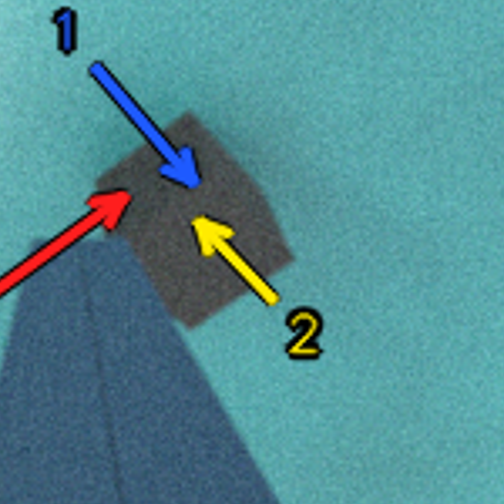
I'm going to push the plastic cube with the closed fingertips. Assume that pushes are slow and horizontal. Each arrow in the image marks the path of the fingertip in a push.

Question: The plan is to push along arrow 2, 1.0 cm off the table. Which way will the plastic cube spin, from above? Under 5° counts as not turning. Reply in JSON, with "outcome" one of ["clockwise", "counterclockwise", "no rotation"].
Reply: {"outcome": "no rotation"}
